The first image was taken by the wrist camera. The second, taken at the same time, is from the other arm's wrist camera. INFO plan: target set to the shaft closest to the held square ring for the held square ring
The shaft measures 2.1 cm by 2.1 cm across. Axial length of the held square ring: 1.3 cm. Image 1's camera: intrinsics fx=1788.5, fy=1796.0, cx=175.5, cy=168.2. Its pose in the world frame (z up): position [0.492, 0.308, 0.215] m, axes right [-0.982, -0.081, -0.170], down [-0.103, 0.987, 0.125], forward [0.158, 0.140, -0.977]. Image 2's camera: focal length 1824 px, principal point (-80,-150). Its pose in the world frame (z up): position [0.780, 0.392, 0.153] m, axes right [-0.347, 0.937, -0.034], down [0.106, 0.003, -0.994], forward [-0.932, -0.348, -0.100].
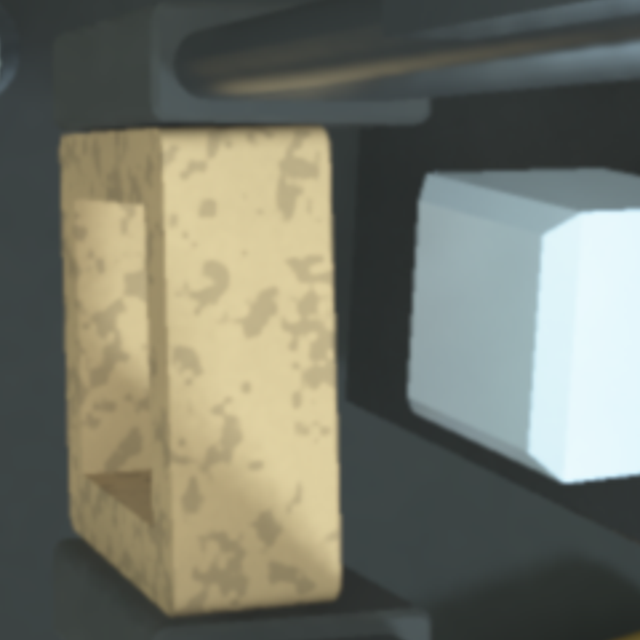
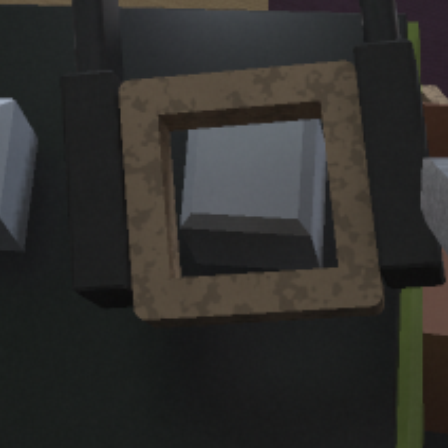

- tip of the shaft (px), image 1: (471,321)
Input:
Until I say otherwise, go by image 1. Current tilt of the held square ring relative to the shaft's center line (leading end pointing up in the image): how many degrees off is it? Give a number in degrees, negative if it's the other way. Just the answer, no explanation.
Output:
-0.8
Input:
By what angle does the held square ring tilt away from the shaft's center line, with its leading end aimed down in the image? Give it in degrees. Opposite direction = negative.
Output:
0.8
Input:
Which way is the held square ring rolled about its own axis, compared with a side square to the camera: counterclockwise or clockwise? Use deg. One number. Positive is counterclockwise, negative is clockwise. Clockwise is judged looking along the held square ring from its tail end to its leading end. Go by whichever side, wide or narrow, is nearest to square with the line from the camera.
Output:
-6.5
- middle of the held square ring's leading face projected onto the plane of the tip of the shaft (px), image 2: (264,231)
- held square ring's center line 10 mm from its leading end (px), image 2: (247,192)
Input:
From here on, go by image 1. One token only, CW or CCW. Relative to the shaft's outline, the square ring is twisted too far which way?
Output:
CCW
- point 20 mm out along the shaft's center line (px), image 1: (254,336)
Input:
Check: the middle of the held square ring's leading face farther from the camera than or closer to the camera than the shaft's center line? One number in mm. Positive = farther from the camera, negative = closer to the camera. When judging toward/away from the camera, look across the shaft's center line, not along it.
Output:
11
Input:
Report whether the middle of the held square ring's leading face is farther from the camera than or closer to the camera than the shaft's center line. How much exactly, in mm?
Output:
farther, 11 mm
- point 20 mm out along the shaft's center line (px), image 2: (232,119)
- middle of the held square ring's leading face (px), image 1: (261,341)
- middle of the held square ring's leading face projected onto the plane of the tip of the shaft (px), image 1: (396,331)
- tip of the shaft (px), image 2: (247,165)
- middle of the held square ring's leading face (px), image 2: (254,203)
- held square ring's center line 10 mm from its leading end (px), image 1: (145,348)
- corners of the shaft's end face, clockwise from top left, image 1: (419,200), (543,235), (528,452), (407,397)
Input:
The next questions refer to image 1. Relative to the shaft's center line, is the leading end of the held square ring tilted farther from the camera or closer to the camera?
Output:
closer
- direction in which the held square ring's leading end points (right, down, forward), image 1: [0.96, -0.03, 0.27]
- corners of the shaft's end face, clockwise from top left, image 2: (199,113), (303,118), (297,219), (191,212)
